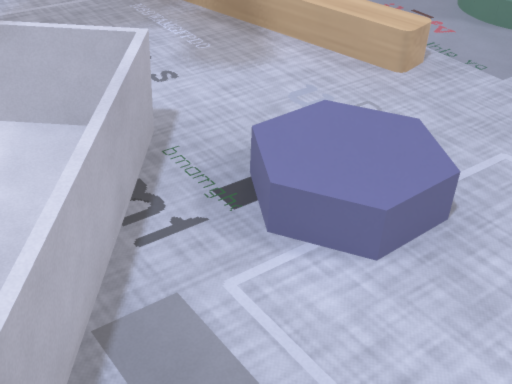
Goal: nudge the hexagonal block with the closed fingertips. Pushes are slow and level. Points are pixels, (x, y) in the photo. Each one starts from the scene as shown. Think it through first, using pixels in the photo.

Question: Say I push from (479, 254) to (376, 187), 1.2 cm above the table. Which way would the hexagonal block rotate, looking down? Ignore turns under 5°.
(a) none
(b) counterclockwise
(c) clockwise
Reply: Center of mass: (348, 171)
Looking along the push, its line passes 0.1 cm left of the center of mass.
That leaves almost no lever to turn it.
Answer: a

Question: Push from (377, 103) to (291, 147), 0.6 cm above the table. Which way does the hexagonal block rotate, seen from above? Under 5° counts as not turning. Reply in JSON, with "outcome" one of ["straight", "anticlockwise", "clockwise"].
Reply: Center of mass: (348, 171)
Looking along the push, its line passes 3.1 cm right of the center of mass.
Pushing on the right turns it counterclockwise.
Answer: {"outcome": "anticlockwise"}

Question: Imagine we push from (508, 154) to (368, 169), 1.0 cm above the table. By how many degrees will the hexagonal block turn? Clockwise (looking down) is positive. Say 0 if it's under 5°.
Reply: Center of mass: (348, 171)
The line of the push goes through the center of mass.
That leaves almost no lever to turn it.
Answer: 0

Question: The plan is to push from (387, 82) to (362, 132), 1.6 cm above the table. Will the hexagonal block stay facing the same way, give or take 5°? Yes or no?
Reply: Center of mass: (348, 171)
The line of the push goes through the center of mass.
That leaves almost no lever to turn it.
Answer: Yes

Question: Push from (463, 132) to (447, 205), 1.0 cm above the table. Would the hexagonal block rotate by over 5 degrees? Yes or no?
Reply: Center of mass: (348, 171)
Looking along the push, its line passes 3.8 cm left of the center of mass.
Pushing on the left turns it clockwise.
Answer: Yes

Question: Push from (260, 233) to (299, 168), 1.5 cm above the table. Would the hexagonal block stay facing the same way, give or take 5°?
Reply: Center of mass: (348, 171)
Looking along the push, its line passes 1.6 cm left of the center of mass.
Pushing on the left turns it clockwise.
Answer: No
